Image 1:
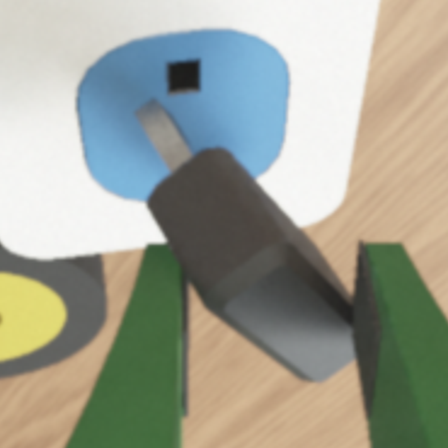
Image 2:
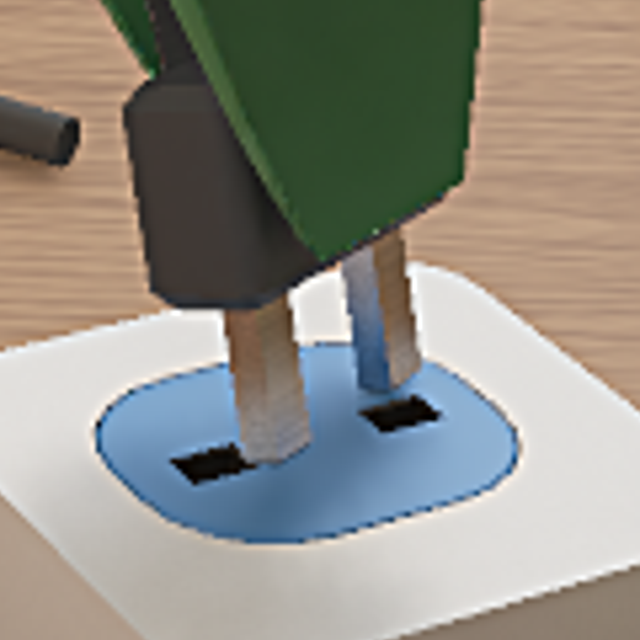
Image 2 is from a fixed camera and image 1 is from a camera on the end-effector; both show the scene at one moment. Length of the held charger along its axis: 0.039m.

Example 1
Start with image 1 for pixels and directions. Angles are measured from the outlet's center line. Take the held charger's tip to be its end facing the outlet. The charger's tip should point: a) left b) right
b
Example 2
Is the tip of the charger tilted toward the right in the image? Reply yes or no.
no
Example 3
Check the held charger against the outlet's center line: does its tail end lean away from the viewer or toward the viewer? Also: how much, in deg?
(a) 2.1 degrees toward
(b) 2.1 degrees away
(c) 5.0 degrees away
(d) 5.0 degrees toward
a
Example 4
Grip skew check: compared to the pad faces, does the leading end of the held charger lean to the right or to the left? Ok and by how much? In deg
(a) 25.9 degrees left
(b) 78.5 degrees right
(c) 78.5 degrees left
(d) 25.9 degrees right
a
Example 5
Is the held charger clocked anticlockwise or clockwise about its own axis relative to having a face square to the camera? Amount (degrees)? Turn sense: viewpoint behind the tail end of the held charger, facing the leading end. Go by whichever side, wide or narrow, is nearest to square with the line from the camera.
Anticlockwise, 7.5 degrees
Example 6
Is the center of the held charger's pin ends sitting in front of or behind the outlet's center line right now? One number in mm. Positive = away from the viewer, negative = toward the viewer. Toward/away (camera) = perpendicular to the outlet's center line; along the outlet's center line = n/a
2.9
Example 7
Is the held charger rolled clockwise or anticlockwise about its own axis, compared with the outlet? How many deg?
Anticlockwise, 27.1 degrees
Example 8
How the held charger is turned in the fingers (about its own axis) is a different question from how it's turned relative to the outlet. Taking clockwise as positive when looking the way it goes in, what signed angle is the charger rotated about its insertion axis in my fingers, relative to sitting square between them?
-28.4°
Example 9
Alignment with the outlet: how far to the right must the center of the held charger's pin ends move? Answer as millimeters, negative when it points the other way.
0.6
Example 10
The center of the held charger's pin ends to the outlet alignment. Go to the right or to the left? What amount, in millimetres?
Right, 0.6 mm
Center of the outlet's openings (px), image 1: (184, 124)
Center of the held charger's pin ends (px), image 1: (184, 144)
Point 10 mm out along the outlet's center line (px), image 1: (193, 174)
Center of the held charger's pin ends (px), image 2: (336, 418)
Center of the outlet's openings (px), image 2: (308, 438)
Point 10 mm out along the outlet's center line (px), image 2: (315, 350)
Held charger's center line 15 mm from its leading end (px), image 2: (315, 274)
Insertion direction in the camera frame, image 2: [-0.08, 0.94, 0.34]
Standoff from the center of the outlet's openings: 1.7 mm
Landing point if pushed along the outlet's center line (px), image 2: (335, 433)
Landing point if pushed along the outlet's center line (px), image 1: (183, 136)
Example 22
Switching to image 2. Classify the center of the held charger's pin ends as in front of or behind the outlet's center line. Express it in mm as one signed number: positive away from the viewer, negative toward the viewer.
1.4
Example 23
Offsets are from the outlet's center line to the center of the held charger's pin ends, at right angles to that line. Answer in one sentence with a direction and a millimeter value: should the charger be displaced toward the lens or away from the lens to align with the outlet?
It should be displaced 1.4 mm toward the lens.
